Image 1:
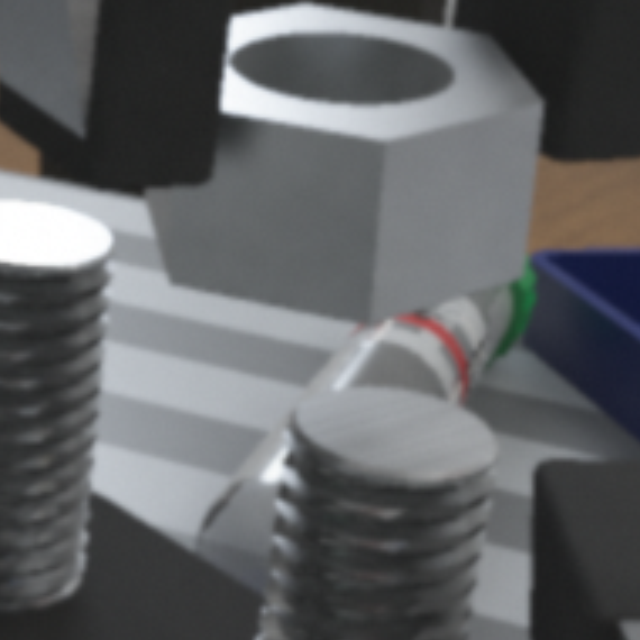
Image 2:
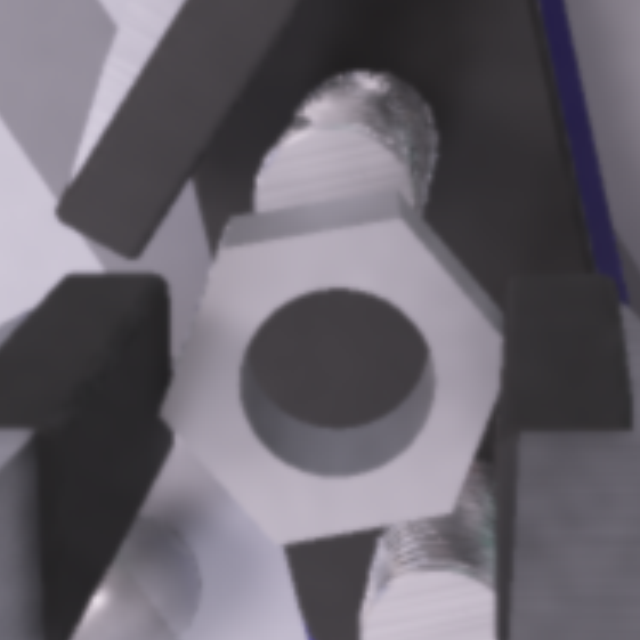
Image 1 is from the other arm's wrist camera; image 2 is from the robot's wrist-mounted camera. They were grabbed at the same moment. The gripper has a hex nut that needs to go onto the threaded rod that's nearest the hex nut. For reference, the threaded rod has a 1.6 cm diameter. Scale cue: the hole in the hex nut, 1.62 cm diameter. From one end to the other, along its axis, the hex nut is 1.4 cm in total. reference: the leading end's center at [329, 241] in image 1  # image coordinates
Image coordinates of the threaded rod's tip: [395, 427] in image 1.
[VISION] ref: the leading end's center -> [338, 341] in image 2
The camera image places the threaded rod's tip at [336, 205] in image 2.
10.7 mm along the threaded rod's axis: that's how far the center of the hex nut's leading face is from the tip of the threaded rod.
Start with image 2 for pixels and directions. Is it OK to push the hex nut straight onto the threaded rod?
No. Tilt the hex nut's tail end 5.3° left, pivoting on its leading end. Move the hex nut 0.0011 m left and 0.0100 m toward the top of the picture. Then push it straight on.
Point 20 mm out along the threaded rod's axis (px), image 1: [436, 164]
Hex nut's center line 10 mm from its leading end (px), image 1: [338, 114]
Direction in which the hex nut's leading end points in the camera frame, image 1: [-0.07, 0.91, 0.42]
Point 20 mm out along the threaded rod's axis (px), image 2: [312, 257]
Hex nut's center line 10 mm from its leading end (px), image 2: [338, 371]
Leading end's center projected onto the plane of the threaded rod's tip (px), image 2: [349, 309]
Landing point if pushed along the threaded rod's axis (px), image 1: [310, 375]
